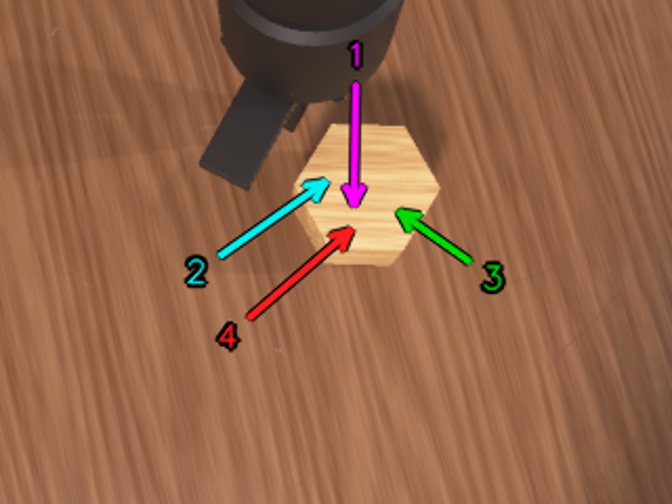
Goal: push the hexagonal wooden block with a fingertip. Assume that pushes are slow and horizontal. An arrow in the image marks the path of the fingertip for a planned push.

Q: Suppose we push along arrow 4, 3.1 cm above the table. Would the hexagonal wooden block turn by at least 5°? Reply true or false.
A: true
